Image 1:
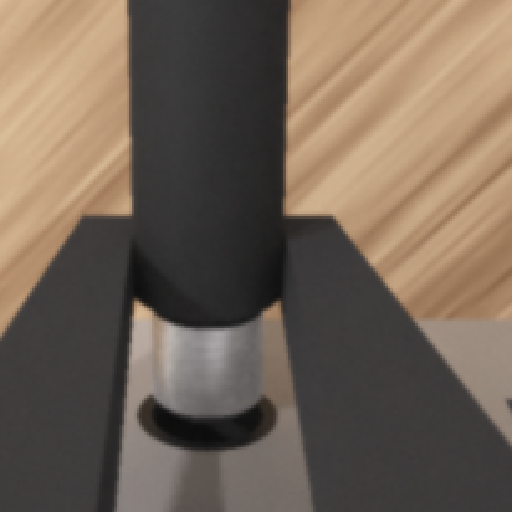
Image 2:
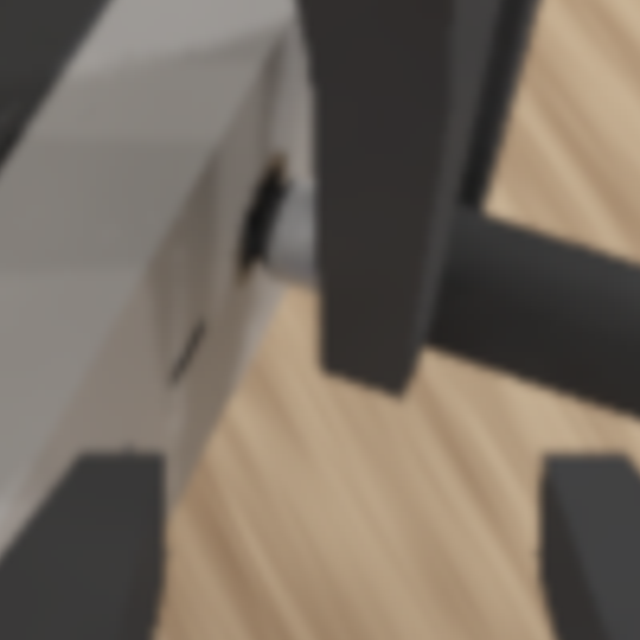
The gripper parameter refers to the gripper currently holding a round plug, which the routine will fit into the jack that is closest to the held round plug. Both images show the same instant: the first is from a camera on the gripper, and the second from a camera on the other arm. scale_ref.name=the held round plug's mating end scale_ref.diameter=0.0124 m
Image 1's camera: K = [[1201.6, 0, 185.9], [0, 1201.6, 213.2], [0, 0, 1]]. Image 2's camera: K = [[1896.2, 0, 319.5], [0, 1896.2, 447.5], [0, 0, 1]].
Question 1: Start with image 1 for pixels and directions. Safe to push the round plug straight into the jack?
Yes. It's lined up and straight, so push it straight in.

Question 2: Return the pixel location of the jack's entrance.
(207, 414)

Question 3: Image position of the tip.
(207, 403)

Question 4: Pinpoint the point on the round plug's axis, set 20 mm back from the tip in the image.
(208, 237)

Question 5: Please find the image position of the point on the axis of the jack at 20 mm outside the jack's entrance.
(208, 249)

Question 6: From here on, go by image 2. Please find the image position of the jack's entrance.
(260, 218)

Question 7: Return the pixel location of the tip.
(272, 221)

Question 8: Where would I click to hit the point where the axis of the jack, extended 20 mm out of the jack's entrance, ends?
(431, 275)

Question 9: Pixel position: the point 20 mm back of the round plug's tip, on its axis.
(444, 278)

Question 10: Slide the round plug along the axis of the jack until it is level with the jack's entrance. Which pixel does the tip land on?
(260, 217)

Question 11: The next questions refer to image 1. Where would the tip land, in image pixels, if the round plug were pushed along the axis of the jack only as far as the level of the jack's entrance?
(207, 414)
